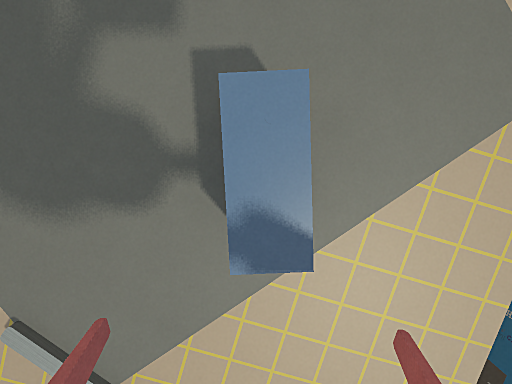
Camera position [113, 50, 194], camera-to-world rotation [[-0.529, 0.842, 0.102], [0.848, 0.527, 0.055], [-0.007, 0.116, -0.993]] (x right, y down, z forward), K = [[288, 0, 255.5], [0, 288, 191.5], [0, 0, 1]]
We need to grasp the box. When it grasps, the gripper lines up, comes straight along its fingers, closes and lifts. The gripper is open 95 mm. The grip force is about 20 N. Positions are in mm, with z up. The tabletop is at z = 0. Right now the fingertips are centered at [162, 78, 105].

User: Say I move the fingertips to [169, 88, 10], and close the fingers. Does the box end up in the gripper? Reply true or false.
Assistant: false

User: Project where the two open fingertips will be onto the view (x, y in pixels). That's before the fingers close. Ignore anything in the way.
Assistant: [191, 258] and [334, 264]

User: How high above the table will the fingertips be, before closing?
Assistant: 10 mm
